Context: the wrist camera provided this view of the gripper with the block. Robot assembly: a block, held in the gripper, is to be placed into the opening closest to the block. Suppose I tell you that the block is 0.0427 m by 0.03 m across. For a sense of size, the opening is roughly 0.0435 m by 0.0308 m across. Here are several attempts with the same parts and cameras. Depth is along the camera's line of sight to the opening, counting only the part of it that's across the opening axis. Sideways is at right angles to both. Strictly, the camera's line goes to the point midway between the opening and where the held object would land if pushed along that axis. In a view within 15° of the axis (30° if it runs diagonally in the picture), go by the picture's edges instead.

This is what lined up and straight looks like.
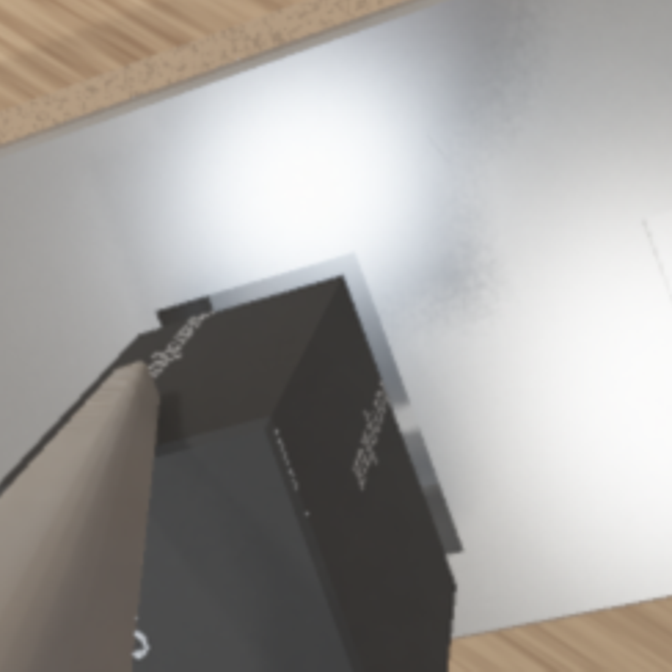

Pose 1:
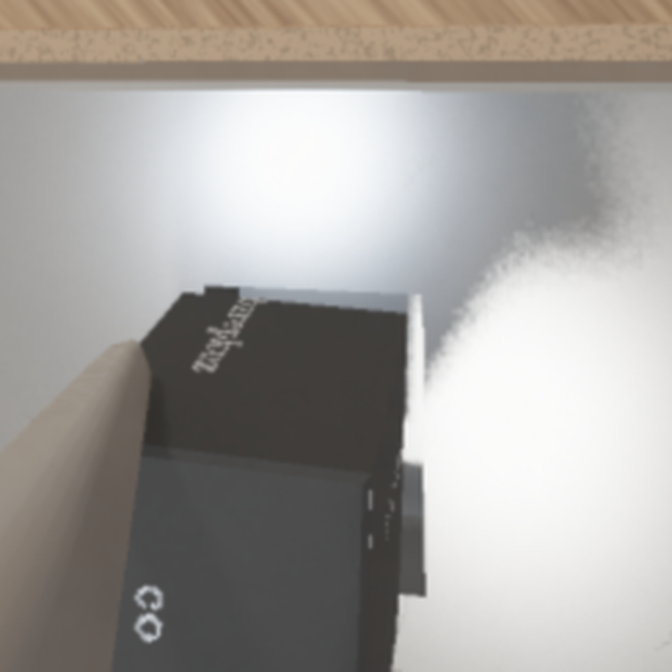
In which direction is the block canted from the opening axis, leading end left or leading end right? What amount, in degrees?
0.0°

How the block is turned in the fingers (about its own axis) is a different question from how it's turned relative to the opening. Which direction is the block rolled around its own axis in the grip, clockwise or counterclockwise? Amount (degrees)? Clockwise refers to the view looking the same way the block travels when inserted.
Clockwise, 21.7°

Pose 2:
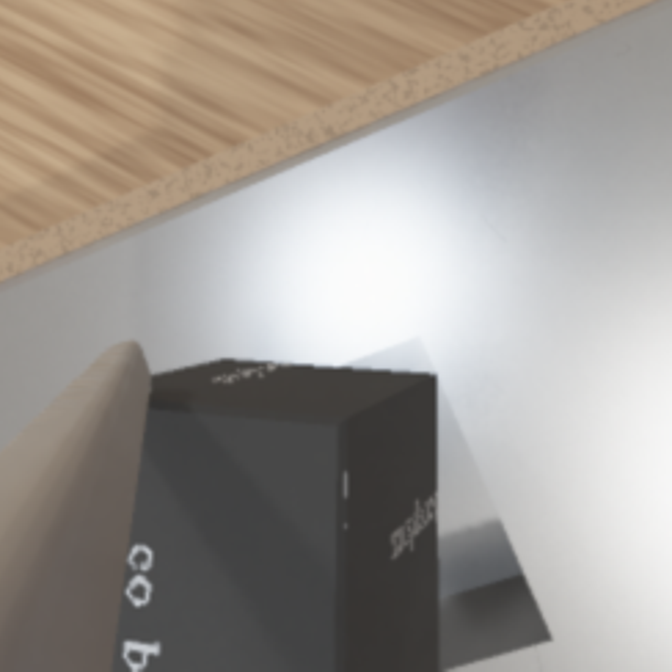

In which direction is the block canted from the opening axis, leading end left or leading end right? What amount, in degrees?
Right, 9.2°

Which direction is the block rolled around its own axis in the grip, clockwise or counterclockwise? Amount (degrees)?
Clockwise, 16.9°

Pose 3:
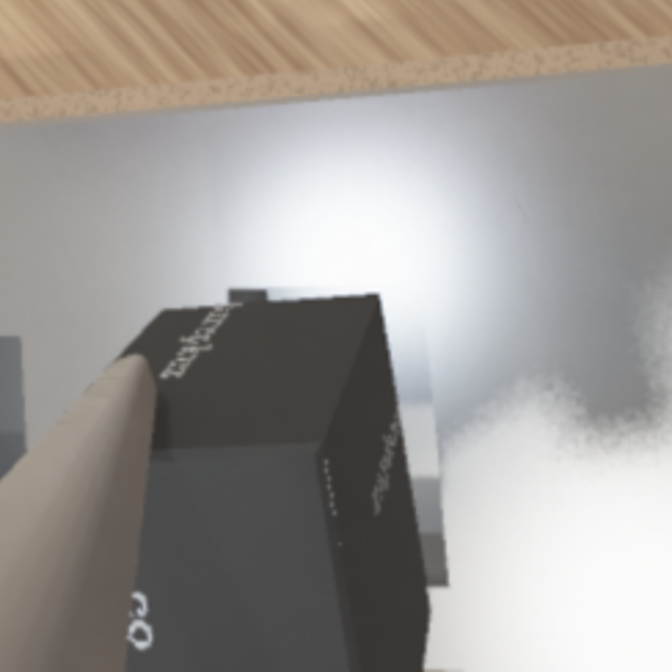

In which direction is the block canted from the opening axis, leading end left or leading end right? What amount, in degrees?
Left, 3.5°

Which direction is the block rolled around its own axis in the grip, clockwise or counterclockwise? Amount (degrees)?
Clockwise, 11.1°

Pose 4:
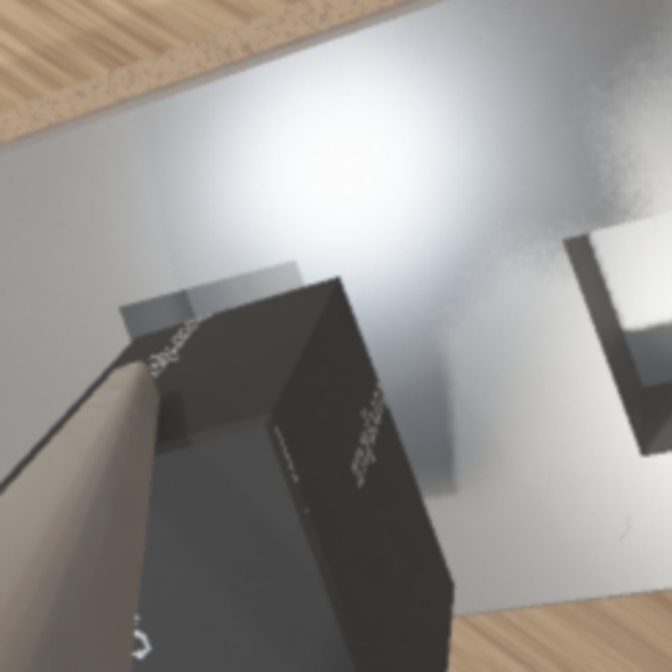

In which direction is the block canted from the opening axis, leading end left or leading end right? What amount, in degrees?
Left, 4.4°

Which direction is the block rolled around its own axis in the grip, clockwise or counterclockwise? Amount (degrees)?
Counterclockwise, 0.4°

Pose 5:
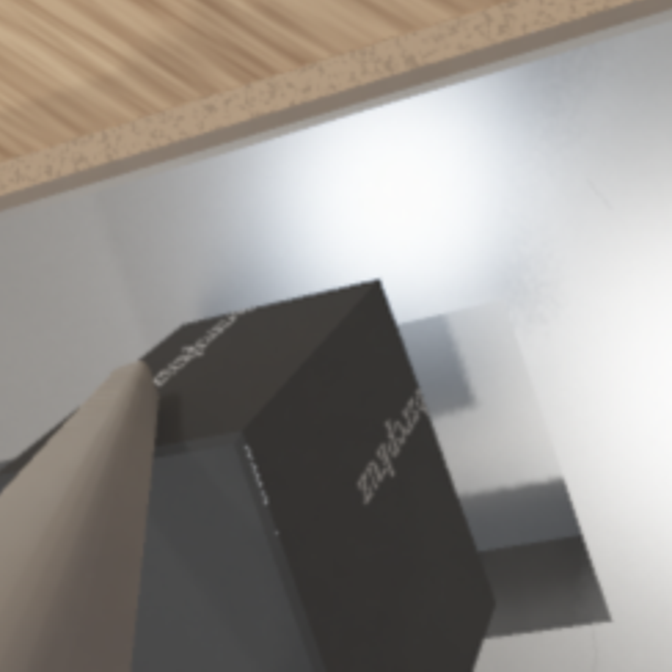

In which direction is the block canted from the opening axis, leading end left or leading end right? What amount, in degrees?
Right, 6.7°

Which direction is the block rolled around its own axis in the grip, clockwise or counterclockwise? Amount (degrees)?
Counterclockwise, 0.1°

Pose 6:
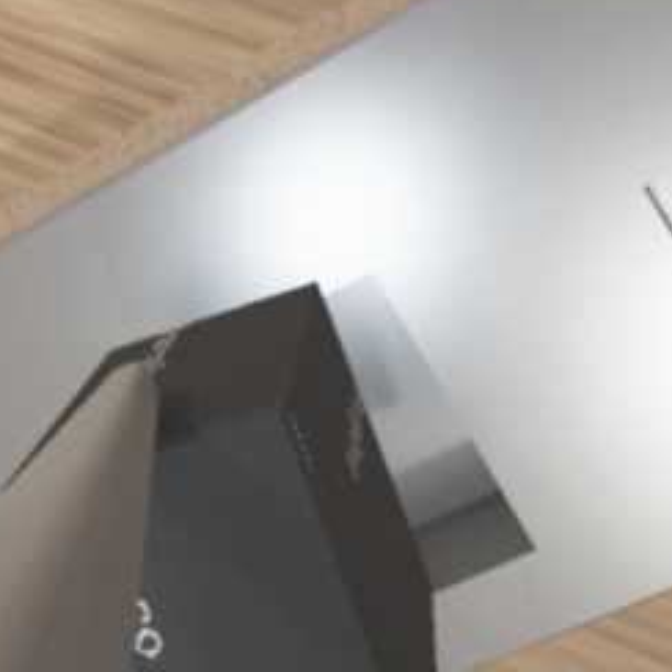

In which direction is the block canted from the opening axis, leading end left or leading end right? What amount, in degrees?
Left, 4.9°

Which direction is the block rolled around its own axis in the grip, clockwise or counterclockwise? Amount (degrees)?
Counterclockwise, 0.7°

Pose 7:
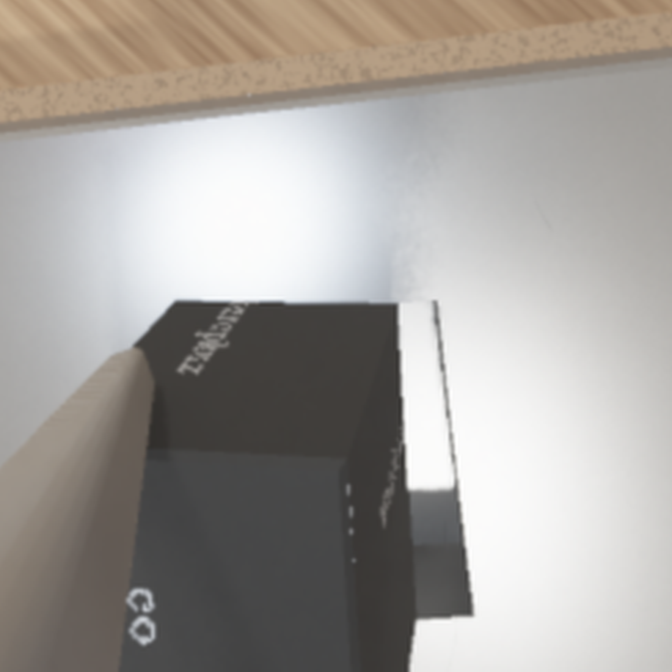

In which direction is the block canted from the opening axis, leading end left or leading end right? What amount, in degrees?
Right, 7.8°

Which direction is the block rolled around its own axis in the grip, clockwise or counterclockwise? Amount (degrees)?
Clockwise, 16.7°
